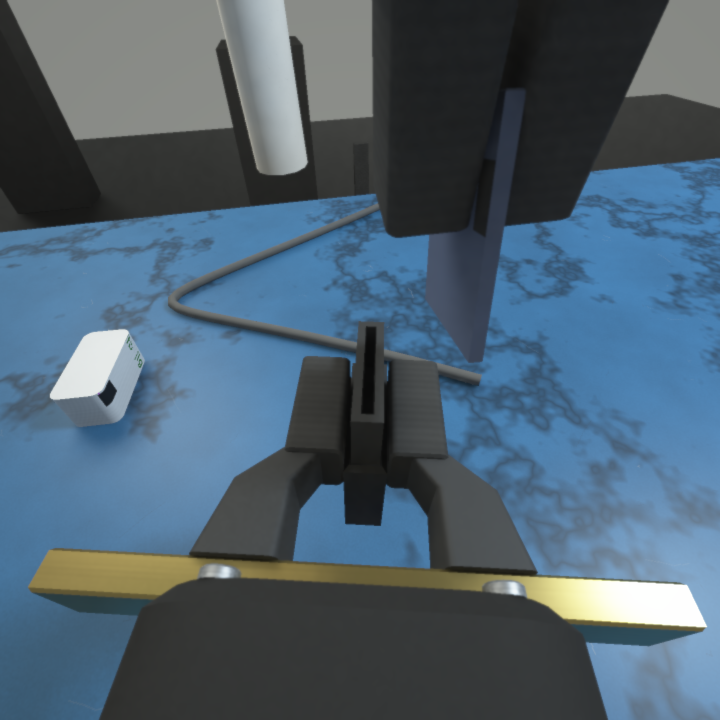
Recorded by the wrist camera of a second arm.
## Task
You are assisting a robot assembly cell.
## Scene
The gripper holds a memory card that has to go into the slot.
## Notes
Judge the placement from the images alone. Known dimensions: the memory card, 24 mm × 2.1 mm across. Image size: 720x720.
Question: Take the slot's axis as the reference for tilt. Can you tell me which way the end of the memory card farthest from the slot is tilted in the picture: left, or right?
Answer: Left

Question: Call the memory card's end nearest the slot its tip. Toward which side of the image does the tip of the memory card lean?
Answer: Right

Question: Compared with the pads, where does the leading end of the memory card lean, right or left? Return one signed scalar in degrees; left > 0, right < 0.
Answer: 3

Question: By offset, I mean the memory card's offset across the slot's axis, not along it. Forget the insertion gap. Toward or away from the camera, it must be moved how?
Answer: Away from the camera

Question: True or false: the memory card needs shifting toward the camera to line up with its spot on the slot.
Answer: False

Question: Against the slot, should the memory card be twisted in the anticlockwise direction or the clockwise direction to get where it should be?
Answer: clockwise

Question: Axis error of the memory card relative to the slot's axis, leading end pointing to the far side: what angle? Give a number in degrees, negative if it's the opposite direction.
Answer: -13
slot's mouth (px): (369,365)
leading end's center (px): (449,326)
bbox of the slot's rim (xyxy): [360, 326, 376, 414]
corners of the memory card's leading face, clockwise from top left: (424,299), (435,299), (482,362), (468,364)
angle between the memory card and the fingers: 23 deg
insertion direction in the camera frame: [-0.01, 0.71, 0.70]

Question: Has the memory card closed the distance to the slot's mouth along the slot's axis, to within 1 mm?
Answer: no
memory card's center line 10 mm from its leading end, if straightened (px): (460,274)
